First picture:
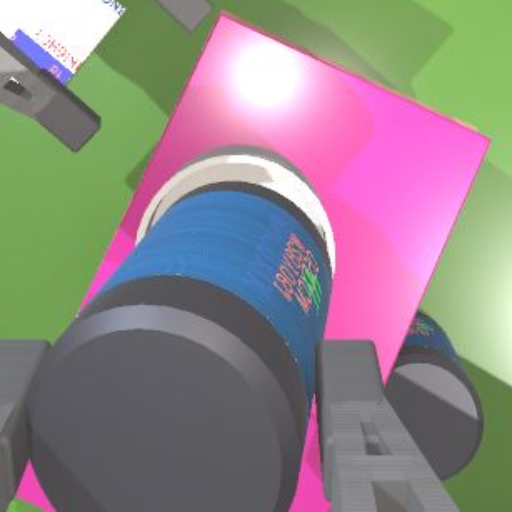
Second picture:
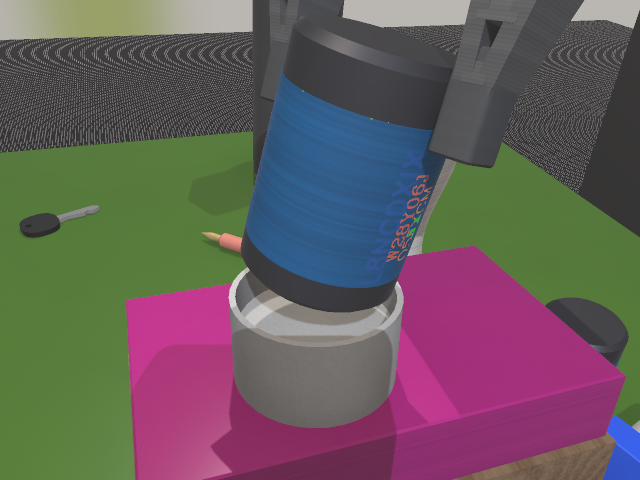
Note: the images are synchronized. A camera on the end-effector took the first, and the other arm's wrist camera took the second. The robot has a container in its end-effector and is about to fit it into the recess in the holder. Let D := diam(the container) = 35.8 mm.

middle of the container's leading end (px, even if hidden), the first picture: (239, 268)
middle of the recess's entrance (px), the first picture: (234, 256)
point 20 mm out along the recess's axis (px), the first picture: (229, 285)
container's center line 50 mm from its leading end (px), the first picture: (157, 444)
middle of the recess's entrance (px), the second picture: (316, 291)
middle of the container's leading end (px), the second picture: (316, 268)
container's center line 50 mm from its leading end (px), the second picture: (385, 49)
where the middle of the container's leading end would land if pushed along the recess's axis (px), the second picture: (316, 287)
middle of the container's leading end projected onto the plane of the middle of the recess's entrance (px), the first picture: (240, 262)
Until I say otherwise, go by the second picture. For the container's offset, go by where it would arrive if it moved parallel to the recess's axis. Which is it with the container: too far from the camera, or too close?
Too far from the camera, 1.5 mm.
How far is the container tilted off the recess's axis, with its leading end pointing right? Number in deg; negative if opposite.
-14
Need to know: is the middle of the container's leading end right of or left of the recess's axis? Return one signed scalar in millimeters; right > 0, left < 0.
-0.1
